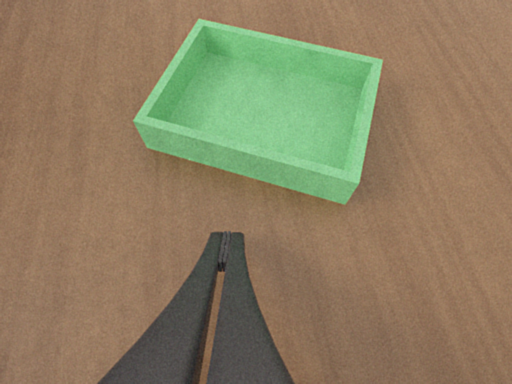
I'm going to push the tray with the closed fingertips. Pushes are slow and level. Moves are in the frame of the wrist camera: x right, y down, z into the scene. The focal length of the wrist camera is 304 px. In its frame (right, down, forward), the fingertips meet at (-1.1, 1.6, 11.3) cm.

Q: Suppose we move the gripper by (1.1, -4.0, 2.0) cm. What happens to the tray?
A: It slides along with almost no turn.

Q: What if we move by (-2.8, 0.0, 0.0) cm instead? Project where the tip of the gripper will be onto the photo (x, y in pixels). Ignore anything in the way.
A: (150, 235)
